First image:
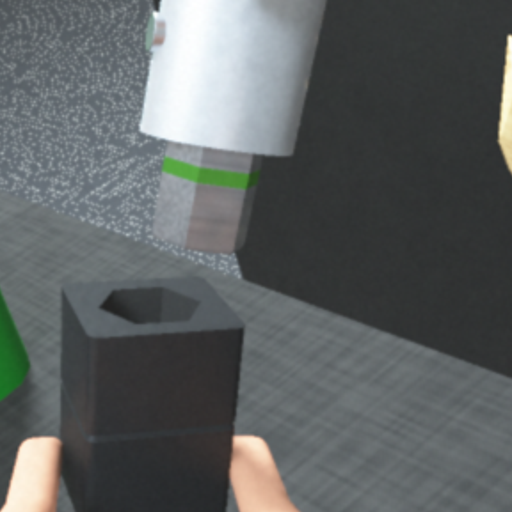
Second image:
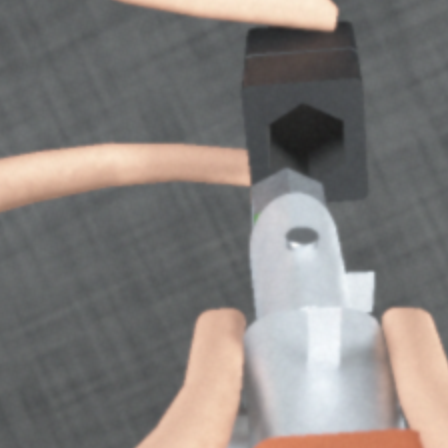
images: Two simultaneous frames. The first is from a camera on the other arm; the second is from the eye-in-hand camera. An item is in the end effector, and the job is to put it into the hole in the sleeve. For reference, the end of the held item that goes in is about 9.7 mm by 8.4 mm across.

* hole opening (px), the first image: [150, 304]
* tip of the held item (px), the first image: [197, 242]
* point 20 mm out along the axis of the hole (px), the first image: [160, 111]
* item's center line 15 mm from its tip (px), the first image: [227, 88]
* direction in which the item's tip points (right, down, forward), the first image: [-0.16, 0.92, 0.35]
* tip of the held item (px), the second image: [286, 200]
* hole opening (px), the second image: [306, 144]
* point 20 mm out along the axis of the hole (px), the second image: [309, 216]
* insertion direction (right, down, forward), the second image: [-0.01, -0.49, 0.87]
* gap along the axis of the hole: 7.6 mm
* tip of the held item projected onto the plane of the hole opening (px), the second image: [286, 174]
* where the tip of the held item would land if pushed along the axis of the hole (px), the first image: [192, 312]
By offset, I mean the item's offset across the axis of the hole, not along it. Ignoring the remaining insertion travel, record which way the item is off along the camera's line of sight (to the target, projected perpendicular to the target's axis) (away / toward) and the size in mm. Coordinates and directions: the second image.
Away, 3.9 mm
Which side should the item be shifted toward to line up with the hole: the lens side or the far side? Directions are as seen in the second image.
the lens side
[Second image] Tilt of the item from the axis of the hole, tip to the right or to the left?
left
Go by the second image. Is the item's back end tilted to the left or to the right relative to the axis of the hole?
right
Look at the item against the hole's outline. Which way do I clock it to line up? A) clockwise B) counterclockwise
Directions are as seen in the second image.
B
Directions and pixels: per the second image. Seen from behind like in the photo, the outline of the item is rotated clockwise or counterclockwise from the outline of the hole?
clockwise
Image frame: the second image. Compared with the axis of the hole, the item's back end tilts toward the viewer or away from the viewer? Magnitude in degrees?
8° away
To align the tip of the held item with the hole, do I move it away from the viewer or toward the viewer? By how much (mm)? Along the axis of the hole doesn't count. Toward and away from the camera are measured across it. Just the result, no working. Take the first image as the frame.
1.5 mm away
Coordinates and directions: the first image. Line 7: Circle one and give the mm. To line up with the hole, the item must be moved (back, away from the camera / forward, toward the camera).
Back, away from the camera, 1.5 mm
